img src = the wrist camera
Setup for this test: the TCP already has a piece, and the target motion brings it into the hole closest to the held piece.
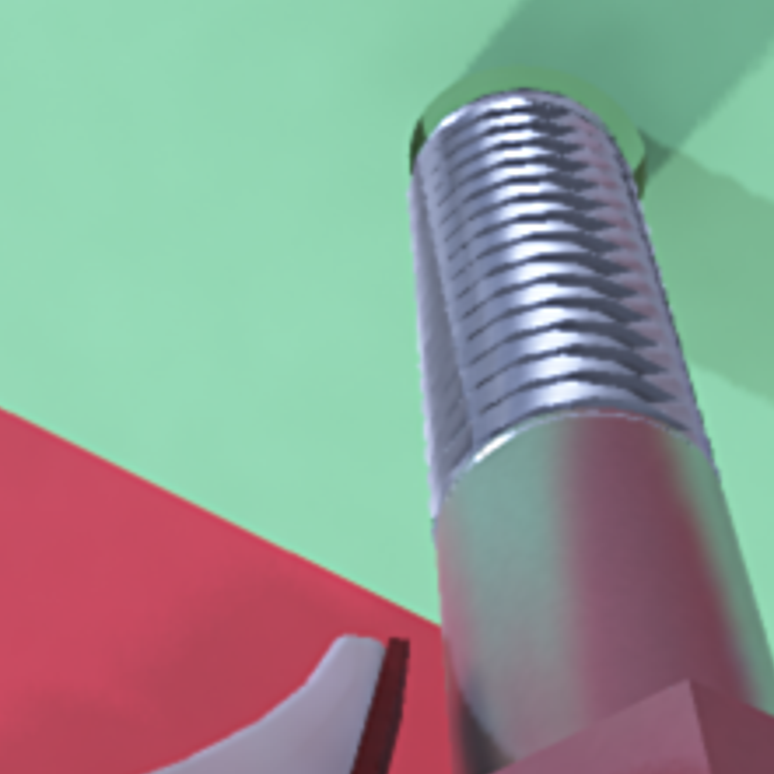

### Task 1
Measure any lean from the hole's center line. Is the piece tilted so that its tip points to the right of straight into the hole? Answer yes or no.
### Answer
no

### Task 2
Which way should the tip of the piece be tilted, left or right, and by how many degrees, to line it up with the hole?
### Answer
Right, 9 degrees

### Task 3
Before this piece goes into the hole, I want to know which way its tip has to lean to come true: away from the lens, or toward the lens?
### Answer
Toward the lens

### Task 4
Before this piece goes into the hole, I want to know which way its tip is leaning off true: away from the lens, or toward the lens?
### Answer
Away from the lens

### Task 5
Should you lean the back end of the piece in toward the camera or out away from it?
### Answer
away
